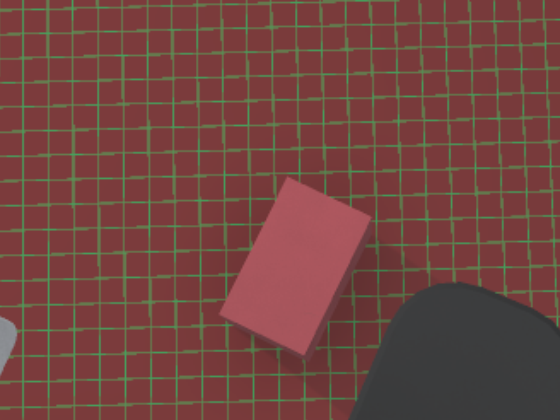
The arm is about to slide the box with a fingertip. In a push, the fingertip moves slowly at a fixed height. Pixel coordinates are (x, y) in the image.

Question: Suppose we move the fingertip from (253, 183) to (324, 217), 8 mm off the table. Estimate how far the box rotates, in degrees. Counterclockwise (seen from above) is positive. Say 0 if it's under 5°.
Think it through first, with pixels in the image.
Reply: In the image, it goes mostly right.
The center of mass is at (298, 272). Projected to the push's height, it's at (300, 276).
The push's line passes above the center of mass.
Pushing right, above the center of mass, turns it clockwise.
Answer: -16
